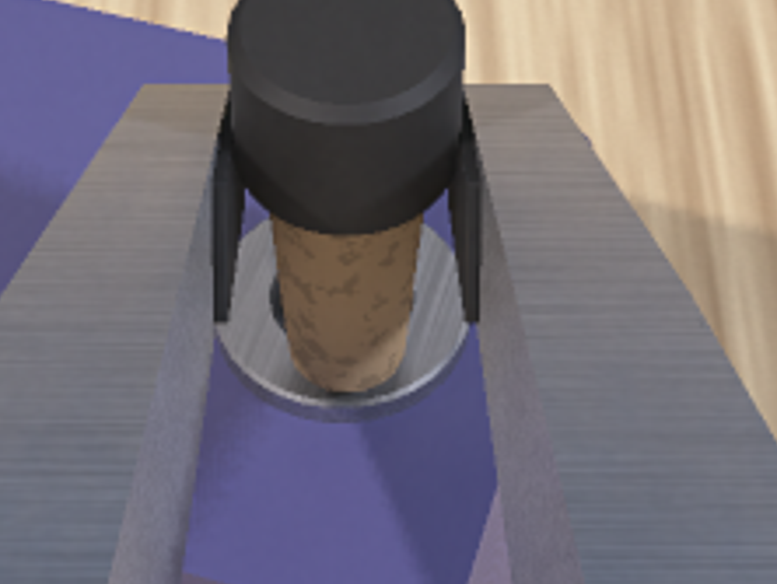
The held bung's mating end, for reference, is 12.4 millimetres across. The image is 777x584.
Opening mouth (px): (342, 296)
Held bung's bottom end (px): (346, 343)
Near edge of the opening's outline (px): (342, 356)
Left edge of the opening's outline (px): (269, 296)
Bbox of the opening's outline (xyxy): [269, 238, 413, 356]
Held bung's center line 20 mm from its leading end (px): (346, 198)
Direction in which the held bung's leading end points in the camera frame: [0.00, 0.67, 0.74]
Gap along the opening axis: 2 mm
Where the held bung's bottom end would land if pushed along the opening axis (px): (347, 356)
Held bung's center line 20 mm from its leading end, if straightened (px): (346, 198)

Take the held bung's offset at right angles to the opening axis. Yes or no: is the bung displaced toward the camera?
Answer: Yes

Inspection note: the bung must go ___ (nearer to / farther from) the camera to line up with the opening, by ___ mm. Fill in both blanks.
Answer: Farther from, 6 mm

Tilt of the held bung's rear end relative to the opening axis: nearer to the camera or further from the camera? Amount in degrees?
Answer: 0°
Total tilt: 0°
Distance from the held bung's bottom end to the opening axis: 7 mm
